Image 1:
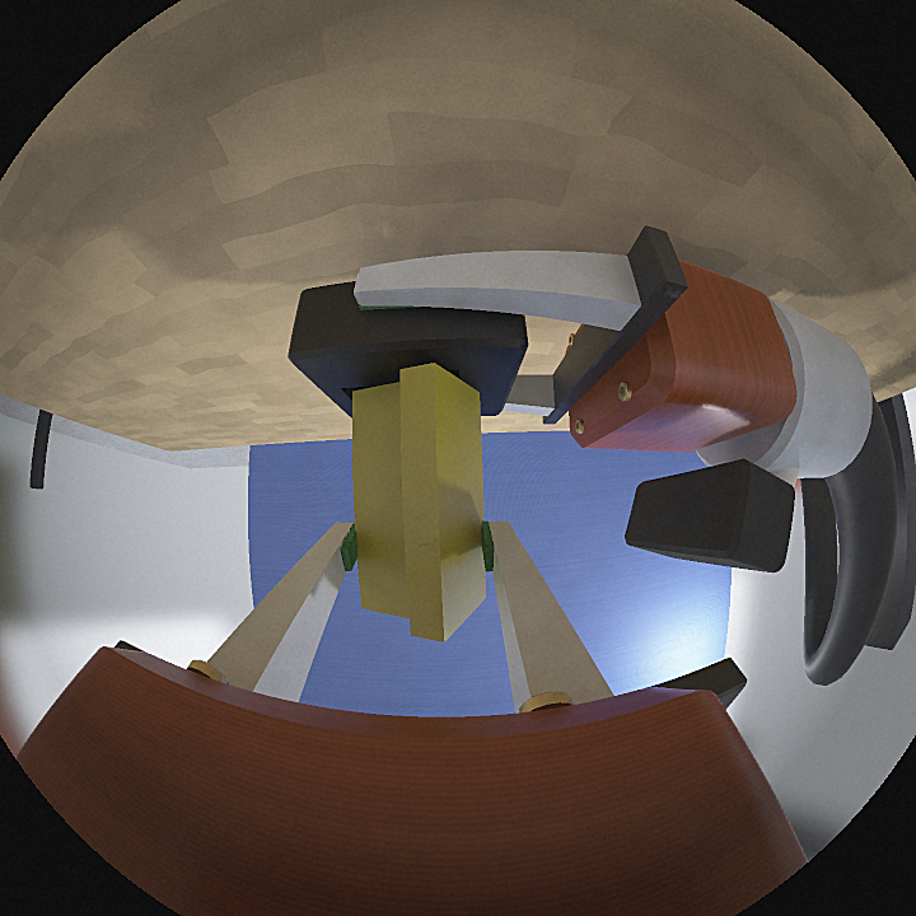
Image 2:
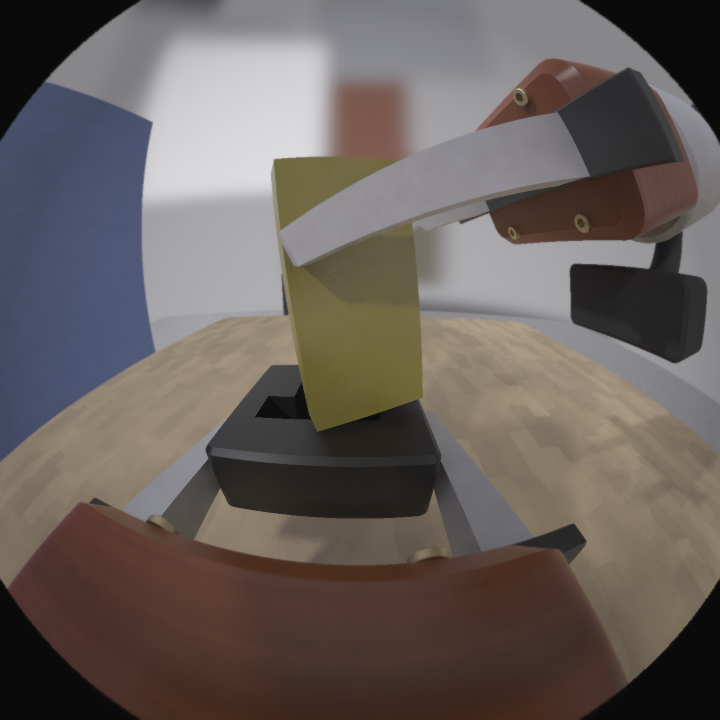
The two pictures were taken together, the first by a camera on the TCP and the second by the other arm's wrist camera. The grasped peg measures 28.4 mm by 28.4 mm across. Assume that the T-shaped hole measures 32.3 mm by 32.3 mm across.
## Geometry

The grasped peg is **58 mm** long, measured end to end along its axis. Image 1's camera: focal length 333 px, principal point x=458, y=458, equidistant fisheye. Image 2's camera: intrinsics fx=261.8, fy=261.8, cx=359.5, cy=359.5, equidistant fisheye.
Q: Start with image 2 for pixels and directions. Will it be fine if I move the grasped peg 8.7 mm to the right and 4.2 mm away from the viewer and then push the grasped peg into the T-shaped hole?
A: Not yet. That move goes the wrong way. Tilt the grasped peg's rear end 6.5° to the right, pivoting on its tip. Twist it 22.2° clockwise, as seen from its rear end. Shift the grasped peg 8.7 mm to the left and 4.2 mm away from the viewer. Then push it straight in.
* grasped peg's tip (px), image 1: x=409, y=387
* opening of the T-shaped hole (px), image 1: x=402, y=395
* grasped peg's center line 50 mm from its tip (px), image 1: x=416, y=580
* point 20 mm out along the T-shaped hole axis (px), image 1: x=402, y=464
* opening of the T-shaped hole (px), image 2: x=323, y=390
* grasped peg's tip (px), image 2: x=352, y=391
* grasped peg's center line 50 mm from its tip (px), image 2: x=329, y=208
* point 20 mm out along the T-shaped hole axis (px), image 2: x=319, y=325
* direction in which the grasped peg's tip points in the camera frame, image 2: [0.11, 0.93, 0.34]
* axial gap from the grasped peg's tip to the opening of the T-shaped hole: 1.5 mm
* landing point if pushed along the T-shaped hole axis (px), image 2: x=353, y=396
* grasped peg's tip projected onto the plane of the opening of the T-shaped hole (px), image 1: x=409, y=382
